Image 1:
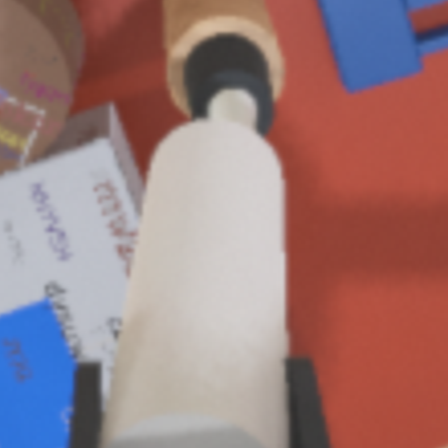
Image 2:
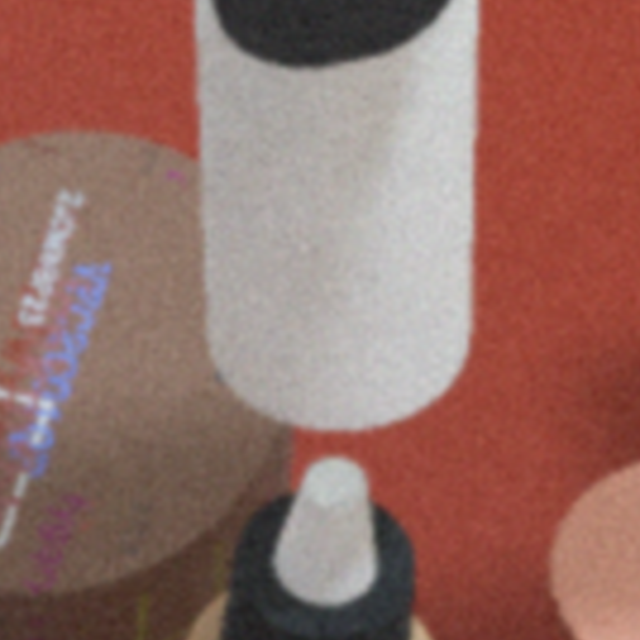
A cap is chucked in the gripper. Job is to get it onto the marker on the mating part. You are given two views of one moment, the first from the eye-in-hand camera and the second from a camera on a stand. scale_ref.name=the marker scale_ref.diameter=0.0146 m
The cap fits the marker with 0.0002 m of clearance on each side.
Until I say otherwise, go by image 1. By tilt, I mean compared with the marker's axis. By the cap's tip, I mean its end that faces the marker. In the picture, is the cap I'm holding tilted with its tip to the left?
No
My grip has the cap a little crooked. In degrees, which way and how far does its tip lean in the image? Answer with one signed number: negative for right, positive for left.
-6°
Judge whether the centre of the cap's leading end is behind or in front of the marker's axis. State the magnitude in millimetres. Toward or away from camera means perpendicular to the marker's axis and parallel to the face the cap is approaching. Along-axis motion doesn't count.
0.6 mm in front
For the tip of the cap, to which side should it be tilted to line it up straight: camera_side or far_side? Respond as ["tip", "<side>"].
["tip", "far_side"]
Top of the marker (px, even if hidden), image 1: x=237, y=139
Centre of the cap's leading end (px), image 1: x=215, y=179
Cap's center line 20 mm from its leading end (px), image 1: x=208, y=269
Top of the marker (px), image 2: x=335, y=483
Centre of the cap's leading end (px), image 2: x=338, y=335
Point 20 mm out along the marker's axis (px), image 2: x=356, y=312
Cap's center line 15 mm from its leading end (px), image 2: x=337, y=183
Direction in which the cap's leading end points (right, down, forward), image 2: [0.03, 0.65, 0.76]
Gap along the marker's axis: 12.1 mm
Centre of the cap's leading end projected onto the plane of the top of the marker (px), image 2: x=326, y=437
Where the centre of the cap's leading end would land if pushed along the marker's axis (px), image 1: x=210, y=139
